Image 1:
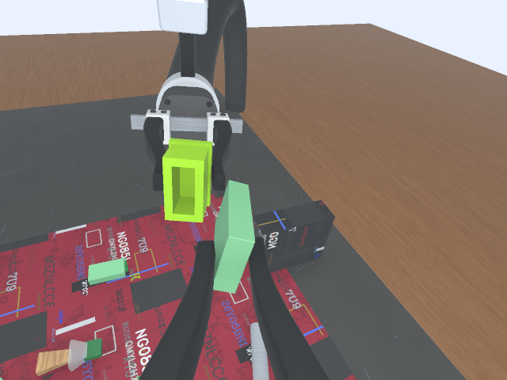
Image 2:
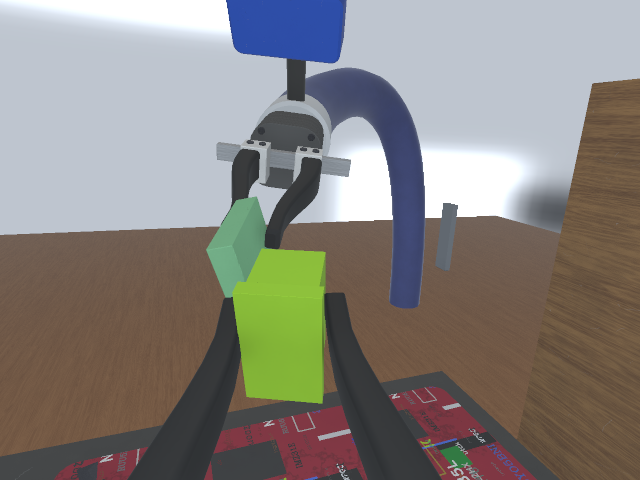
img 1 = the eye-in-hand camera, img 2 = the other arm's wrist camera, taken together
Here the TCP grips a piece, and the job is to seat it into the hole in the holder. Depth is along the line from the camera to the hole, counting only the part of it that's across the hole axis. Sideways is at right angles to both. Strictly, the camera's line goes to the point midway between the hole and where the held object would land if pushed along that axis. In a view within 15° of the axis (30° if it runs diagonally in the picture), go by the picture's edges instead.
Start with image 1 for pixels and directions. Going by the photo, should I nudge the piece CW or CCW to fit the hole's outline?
Nudge it 12° CCW.

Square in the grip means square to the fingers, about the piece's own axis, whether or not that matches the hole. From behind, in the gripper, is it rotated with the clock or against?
with

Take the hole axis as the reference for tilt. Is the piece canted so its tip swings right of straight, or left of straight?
Left

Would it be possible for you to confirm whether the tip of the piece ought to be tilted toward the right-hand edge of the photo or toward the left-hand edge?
It ought to be tilted toward the right-hand edge.

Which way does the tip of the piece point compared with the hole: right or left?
Left

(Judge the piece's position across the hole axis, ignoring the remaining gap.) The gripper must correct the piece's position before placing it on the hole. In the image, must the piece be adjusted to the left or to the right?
To the left
